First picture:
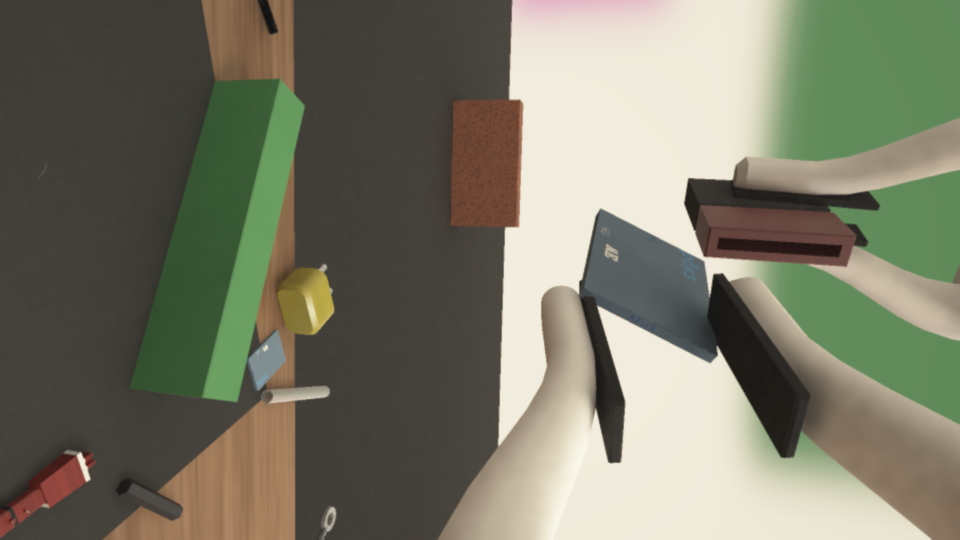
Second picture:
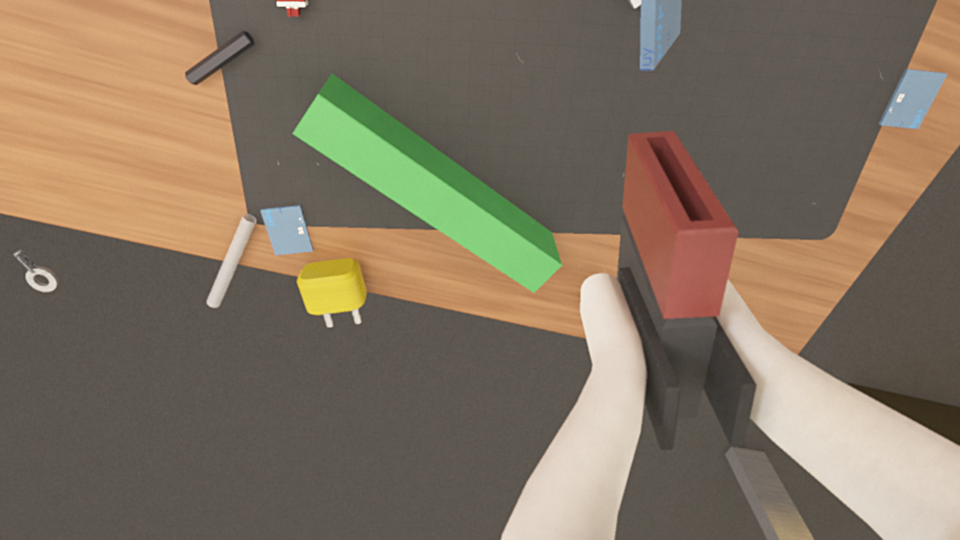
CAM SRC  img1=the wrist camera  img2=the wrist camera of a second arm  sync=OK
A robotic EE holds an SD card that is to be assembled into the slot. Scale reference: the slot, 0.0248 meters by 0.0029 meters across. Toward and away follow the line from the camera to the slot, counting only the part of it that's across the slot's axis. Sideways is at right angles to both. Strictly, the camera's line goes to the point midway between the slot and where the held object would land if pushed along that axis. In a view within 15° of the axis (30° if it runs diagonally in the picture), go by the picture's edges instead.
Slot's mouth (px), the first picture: [778, 247]
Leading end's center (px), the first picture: [649, 238]
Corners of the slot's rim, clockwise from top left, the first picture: [718, 237], [842, 245], [838, 257], [716, 249]
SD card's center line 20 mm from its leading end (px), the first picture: [648, 287]
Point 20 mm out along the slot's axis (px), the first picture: [807, 291]
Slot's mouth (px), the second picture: [675, 173]
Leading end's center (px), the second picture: [661, 51]
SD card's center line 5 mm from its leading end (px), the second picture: [662, 19]
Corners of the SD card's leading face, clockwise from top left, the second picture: [668, 34], [680, 34], [653, 70], [640, 70]
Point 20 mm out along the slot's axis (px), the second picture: [696, 23]
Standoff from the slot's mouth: 8.5 mm
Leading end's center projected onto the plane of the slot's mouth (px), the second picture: [656, 99]
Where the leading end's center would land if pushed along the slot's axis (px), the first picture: [646, 222]
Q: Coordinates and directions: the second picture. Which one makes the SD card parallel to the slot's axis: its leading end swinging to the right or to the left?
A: Left
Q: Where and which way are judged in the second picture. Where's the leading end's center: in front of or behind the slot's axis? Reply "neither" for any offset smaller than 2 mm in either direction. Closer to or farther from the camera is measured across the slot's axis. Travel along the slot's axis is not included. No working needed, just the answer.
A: Behind
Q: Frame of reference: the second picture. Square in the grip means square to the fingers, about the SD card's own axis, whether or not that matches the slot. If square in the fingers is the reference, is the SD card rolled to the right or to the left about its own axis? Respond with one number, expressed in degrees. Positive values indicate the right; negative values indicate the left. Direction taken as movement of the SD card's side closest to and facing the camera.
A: -27
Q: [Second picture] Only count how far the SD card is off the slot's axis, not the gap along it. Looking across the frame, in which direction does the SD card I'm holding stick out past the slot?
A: To the left.
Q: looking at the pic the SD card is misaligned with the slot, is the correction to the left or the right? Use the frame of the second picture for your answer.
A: to the right
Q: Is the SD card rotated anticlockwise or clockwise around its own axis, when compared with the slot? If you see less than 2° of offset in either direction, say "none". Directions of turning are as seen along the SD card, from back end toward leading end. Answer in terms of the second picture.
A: Clockwise
